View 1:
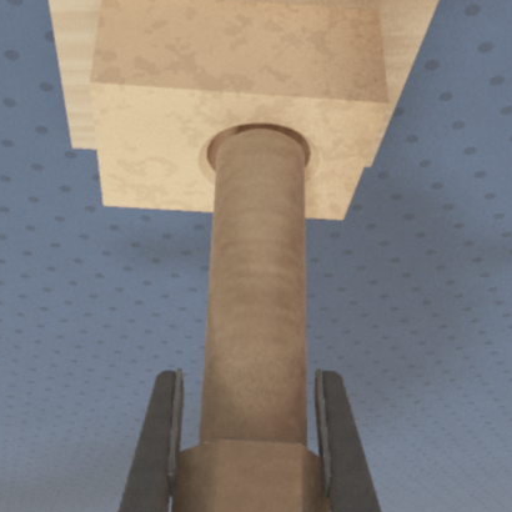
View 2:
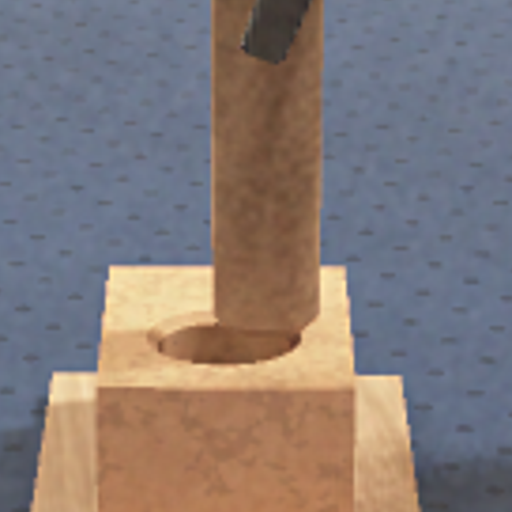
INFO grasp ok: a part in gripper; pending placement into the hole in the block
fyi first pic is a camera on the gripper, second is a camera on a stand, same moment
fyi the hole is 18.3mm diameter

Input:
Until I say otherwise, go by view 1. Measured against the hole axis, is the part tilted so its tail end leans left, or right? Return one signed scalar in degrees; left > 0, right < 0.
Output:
1
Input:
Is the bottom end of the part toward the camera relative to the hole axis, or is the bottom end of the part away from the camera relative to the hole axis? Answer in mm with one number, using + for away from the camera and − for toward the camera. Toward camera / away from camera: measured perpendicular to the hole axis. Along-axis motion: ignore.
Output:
-6
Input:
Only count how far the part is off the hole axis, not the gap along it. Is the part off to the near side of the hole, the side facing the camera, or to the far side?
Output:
near
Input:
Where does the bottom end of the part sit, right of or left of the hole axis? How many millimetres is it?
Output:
0 mm
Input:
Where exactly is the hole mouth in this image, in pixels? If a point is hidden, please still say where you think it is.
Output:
(258, 162)
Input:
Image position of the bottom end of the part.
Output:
(260, 150)
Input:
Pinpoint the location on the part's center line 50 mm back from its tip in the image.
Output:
(252, 447)
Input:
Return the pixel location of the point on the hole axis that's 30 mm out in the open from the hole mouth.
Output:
(258, 318)
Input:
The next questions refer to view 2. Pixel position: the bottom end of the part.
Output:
(265, 324)
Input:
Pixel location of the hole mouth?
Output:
(223, 336)
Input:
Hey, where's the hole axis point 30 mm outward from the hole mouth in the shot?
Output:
(225, 122)
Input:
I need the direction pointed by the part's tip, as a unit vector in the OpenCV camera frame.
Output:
[0.02, 0.92, 0.40]
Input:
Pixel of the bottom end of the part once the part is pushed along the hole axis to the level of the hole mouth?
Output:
(265, 336)
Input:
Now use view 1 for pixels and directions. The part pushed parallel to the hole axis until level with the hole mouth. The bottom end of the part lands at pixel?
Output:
(260, 142)
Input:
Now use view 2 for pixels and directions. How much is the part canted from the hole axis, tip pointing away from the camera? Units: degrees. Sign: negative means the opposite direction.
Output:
-1
